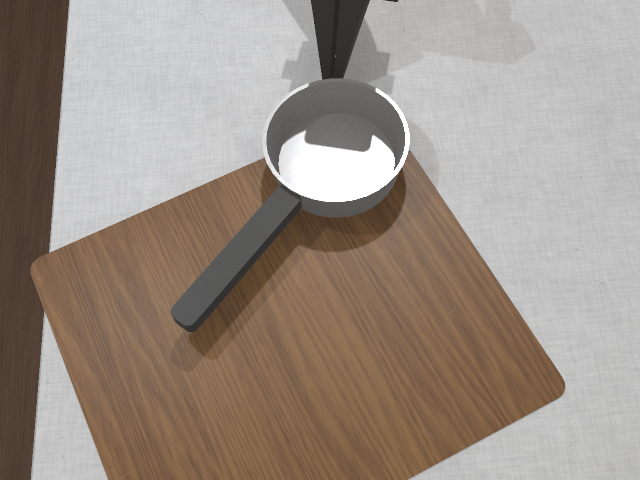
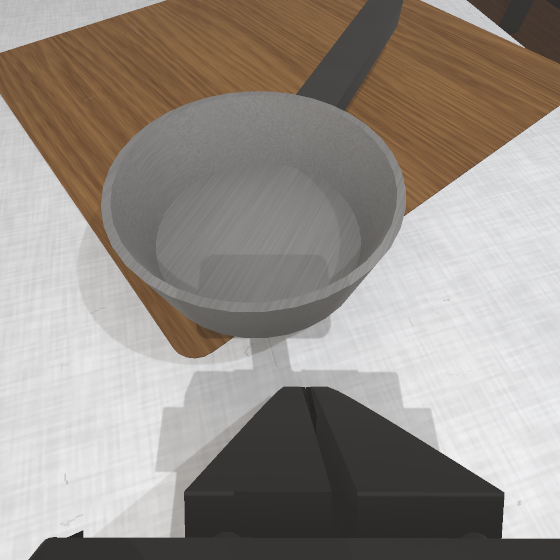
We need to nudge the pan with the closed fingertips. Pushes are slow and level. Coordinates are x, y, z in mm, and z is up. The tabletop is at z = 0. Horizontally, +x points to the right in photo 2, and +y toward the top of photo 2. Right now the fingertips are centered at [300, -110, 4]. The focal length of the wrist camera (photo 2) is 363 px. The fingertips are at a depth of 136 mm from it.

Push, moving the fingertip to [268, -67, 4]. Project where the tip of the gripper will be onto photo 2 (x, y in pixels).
[226, 300]

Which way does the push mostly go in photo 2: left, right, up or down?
up

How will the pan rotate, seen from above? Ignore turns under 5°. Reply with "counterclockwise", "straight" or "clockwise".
clockwise

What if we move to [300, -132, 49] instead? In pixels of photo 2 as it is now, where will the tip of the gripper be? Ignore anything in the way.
[320, 454]
